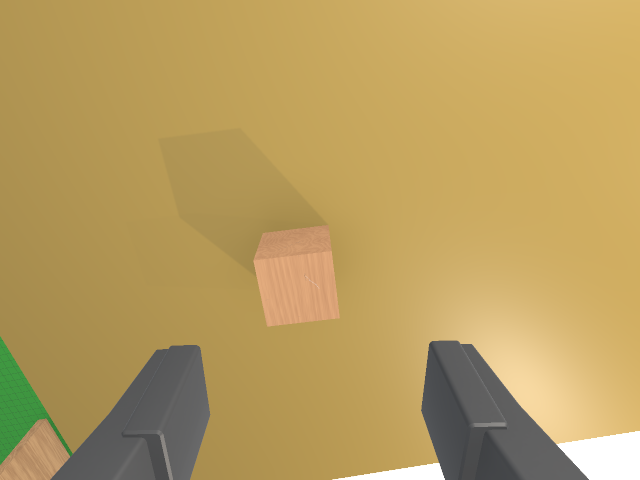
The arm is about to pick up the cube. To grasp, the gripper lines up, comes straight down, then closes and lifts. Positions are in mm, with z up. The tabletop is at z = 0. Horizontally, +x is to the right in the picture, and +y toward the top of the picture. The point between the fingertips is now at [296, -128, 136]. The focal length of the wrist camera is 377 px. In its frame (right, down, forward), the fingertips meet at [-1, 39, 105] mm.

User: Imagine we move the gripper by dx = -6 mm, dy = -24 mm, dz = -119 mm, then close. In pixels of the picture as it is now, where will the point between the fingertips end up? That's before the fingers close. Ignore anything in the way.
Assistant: [304, 269]

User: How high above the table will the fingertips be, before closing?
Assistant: 16 mm

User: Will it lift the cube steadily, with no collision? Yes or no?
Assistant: Yes
